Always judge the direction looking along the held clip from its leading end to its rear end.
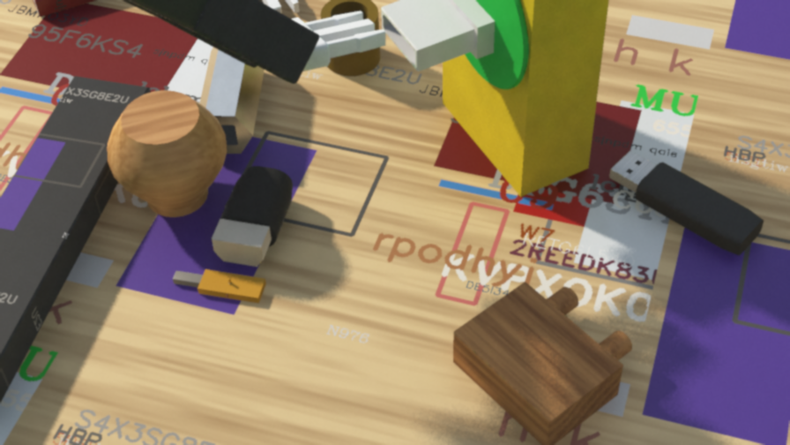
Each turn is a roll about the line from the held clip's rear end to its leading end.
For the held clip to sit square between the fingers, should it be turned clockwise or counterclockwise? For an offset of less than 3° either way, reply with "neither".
clockwise

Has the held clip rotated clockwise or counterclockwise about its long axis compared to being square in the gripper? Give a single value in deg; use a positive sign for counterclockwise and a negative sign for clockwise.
15
